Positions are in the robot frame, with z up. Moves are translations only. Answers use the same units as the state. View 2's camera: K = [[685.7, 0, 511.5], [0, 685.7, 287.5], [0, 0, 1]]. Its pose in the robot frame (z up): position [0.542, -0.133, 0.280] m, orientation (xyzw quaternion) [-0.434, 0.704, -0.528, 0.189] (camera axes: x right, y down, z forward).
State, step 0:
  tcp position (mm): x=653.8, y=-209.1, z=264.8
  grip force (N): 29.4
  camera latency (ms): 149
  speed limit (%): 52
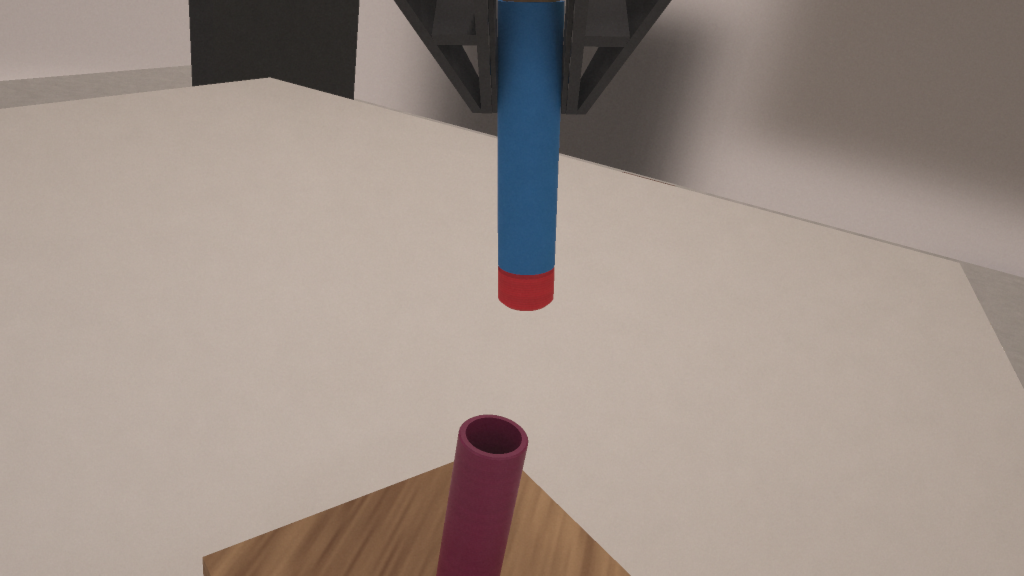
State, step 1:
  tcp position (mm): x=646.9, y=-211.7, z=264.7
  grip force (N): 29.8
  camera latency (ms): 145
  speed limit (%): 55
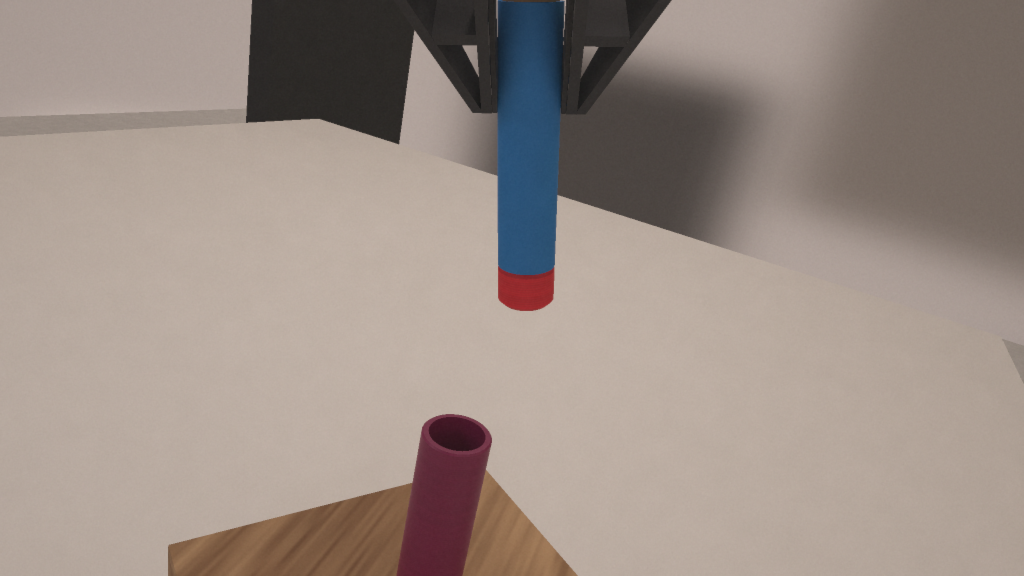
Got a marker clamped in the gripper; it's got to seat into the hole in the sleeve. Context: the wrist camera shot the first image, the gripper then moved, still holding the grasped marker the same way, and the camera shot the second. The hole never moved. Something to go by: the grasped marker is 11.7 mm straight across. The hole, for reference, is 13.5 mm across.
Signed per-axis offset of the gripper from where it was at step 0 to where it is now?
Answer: x=-6.9, y=-2.6, z=-0.1
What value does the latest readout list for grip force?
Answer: 29.8 N
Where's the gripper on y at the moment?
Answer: -211.7
